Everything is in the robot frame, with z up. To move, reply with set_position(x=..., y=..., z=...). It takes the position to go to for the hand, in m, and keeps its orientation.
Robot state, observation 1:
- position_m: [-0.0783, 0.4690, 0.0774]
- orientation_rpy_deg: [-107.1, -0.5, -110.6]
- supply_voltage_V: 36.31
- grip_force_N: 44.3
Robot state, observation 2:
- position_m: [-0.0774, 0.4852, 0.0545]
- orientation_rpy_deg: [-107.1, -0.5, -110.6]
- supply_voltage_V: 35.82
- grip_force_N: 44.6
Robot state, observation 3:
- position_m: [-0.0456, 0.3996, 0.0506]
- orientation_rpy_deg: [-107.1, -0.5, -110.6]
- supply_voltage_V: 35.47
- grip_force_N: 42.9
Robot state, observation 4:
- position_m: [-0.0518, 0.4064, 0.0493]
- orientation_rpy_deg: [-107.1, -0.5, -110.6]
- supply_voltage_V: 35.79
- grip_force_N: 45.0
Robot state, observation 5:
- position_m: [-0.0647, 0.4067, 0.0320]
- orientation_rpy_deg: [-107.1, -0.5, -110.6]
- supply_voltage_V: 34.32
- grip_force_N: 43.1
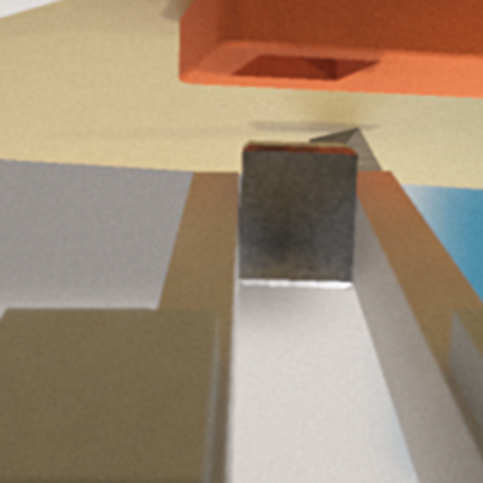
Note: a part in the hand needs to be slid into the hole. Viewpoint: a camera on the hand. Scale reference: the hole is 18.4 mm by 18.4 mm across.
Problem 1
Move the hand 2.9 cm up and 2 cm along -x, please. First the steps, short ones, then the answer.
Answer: Now at [-0.0647, 0.4067, 0.0320]
Move by [-0.0200, 0.0000, 0.0290]
x: -0.0647 - 0.0200 = -0.0847
y: 0.4067 + 0.0000 = 0.4067
z: 0.0320 + 0.0290 = 0.0610
=> set_position(x=-0.0847, y=0.4067, z=0.0610)
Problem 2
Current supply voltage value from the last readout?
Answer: 34.32 V
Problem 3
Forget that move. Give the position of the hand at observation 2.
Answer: [-0.0774, 0.4852, 0.0545]
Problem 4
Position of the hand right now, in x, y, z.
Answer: [-0.0647, 0.4067, 0.0320]
